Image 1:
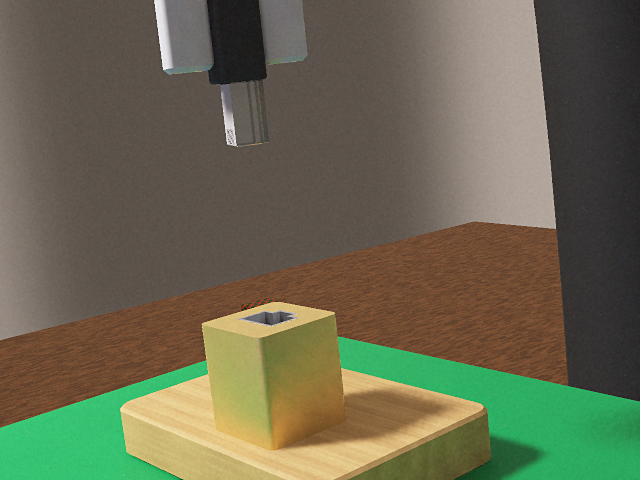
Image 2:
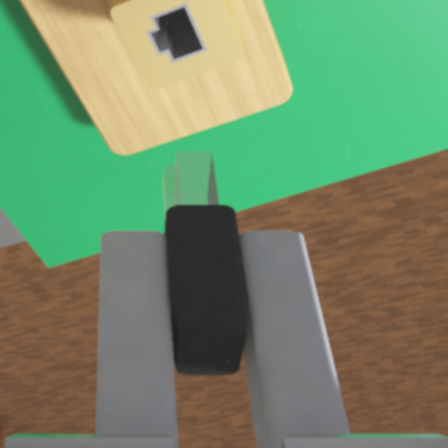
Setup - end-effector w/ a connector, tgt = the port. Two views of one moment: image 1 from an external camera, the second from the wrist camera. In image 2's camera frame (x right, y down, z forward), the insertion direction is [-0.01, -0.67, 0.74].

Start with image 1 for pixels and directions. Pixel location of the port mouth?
[268, 318]
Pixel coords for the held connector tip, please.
[245, 144]
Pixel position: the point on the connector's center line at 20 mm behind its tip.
[235, 60]
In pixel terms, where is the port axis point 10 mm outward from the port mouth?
[263, 279]
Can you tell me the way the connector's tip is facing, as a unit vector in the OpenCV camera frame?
[0.10, 0.98, 0.17]
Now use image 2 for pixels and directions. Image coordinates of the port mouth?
[179, 33]
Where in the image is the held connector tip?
[191, 173]
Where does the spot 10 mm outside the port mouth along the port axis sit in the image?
[181, 58]
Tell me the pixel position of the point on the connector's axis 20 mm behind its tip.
[200, 255]
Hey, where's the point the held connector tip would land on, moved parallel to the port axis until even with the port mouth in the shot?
[177, 46]
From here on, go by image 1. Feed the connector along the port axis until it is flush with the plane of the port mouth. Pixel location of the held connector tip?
[265, 315]
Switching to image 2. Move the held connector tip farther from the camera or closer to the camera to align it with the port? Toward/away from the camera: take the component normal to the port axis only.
Closer
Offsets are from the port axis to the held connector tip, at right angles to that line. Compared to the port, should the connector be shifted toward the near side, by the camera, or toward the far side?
Toward the near side, 3.3 mm.
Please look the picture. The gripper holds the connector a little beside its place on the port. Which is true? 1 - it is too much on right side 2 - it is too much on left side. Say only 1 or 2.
2
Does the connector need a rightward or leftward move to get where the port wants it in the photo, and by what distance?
Rightward, 0.7 mm
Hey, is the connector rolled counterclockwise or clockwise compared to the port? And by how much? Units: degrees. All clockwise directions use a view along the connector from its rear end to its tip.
23.9° clockwise
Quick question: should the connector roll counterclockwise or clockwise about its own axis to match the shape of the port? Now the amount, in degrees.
23.9° counterclockwise
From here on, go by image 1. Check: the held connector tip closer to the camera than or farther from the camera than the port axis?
Farther
